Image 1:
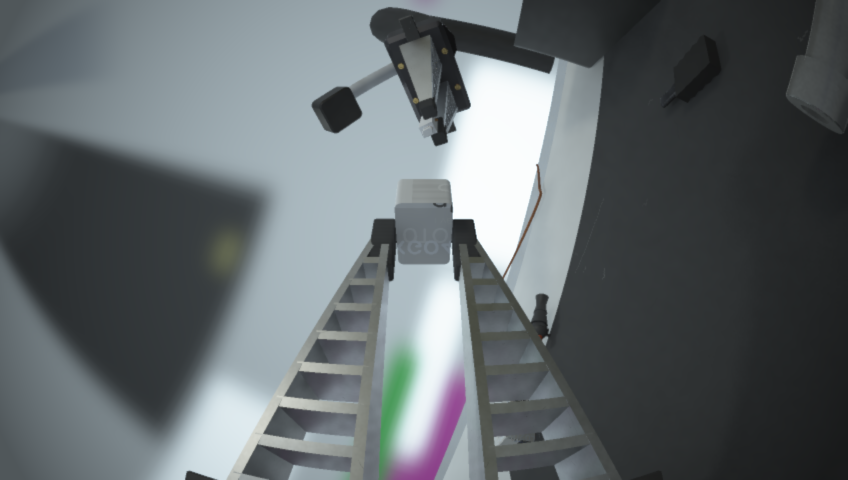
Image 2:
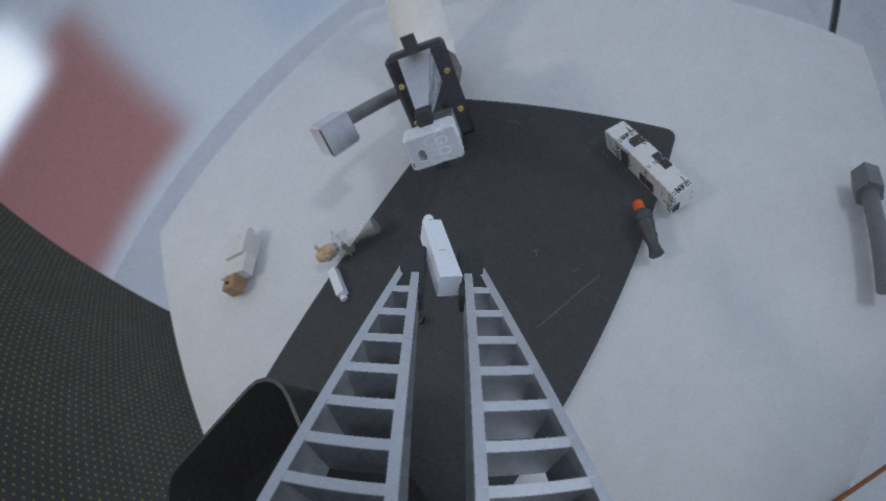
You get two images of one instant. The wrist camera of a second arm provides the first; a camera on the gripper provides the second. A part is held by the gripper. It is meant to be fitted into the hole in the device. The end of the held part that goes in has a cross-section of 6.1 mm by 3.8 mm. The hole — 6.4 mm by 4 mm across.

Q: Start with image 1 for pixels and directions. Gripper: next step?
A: Swing the part's rear end 2° left and 10° to the near side, pivoting on its tip. Turn it 27° counterclockwise, as seen from its rear end. Shift the part 2.9 mm to the near side. Then slide it straight in.

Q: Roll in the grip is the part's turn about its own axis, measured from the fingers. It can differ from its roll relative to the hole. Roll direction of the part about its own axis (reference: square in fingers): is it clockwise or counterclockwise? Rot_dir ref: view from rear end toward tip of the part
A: Clockwise

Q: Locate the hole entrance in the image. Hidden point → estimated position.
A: (428, 194)

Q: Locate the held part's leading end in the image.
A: (427, 132)

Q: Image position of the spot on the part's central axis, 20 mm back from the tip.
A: (428, 124)

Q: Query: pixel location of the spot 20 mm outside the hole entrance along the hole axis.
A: (428, 167)

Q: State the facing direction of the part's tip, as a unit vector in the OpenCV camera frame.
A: [-0.05, 0.54, -0.84]

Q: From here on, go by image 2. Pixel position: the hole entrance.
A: (422, 155)

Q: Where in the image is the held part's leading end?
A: (427, 220)

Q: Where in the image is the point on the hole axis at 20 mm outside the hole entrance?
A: (422, 172)

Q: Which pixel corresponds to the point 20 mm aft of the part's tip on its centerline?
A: (438, 252)

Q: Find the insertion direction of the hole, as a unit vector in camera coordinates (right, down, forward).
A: [-0.04, -0.63, 0.77]

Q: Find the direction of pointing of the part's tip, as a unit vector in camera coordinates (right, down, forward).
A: [-0.21, -0.61, 0.76]

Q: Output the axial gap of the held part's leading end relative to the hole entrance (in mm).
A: 62.8

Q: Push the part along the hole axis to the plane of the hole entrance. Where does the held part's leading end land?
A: (427, 154)

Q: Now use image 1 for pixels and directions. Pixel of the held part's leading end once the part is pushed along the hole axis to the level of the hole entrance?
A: (428, 200)

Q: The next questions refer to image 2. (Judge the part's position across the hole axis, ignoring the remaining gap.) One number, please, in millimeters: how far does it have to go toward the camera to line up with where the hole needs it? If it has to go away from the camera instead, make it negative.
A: -0.9 mm
